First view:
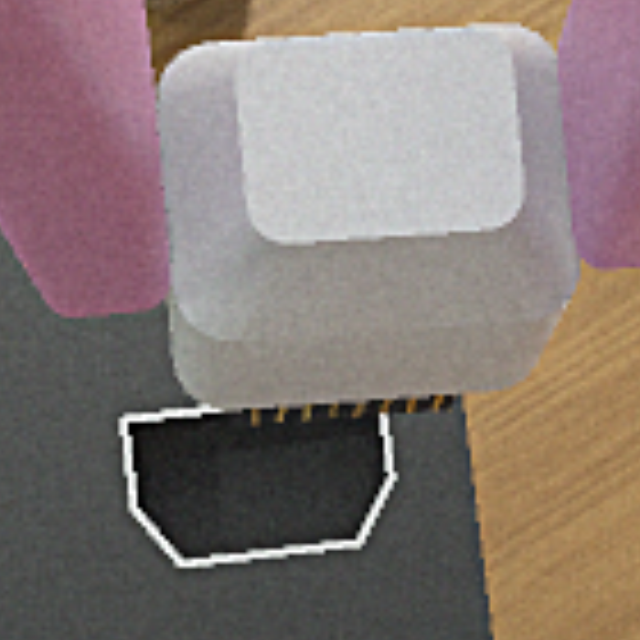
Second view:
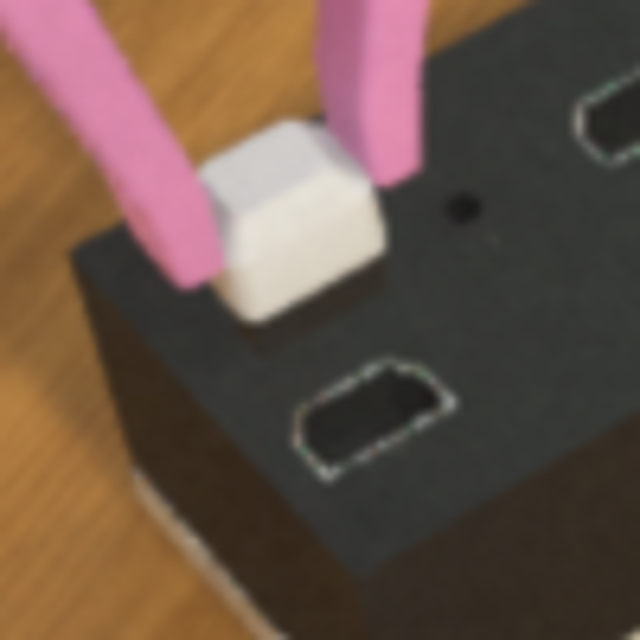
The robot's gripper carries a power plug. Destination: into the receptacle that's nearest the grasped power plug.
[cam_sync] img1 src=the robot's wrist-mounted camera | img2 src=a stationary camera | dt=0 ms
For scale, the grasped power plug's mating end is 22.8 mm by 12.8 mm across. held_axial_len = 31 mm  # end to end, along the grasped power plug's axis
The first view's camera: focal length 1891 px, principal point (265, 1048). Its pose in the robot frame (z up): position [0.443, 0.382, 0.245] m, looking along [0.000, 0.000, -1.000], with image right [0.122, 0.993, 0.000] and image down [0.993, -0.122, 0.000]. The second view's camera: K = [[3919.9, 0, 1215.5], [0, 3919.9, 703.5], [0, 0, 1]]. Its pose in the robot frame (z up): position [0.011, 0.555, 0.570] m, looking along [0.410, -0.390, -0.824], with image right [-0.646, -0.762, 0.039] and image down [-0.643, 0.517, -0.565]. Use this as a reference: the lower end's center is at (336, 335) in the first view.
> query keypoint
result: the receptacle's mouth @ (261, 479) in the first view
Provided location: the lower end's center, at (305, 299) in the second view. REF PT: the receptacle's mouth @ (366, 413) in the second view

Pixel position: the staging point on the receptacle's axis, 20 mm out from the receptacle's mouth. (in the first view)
(260, 405)

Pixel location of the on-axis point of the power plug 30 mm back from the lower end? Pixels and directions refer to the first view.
(378, 143)

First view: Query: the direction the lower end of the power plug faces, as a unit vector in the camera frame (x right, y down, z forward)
[-0.05, 0.00, 1.00]

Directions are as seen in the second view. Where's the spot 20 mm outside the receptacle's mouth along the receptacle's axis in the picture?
(348, 334)

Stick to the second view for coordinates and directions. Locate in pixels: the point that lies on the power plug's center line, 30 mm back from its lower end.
(266, 171)

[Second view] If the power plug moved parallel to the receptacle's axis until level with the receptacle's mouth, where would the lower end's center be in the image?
(336, 432)

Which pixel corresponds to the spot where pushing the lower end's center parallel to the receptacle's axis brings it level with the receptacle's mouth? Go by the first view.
(322, 468)

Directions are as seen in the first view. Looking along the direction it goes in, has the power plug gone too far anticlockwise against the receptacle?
No

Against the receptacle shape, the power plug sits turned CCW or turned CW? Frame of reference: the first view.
CW

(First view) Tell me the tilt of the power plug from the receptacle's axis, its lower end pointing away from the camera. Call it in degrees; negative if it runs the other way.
0

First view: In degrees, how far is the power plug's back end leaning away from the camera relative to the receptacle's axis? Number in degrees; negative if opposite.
0

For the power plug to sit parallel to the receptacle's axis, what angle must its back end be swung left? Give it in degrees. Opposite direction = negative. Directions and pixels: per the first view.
+3

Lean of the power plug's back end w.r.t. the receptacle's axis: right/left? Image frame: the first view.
right

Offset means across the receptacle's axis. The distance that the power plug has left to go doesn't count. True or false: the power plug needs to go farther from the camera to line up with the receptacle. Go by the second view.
True

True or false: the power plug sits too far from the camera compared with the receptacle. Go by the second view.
False
